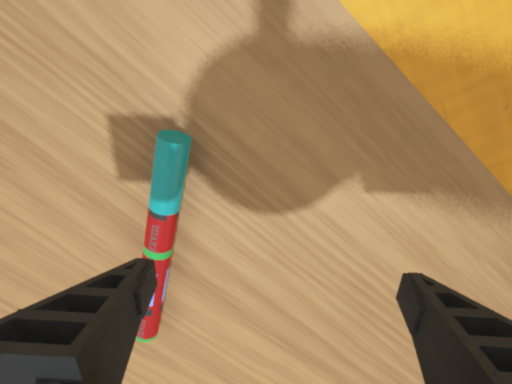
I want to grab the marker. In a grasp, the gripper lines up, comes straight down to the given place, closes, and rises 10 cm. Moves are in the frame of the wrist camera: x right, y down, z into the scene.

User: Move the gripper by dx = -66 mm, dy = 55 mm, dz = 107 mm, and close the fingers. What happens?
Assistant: It's held firmly, and lifts cleanly.

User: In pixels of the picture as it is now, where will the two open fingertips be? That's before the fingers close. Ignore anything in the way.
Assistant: (102, 318) and (230, 325)

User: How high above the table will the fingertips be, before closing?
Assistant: 6 mm
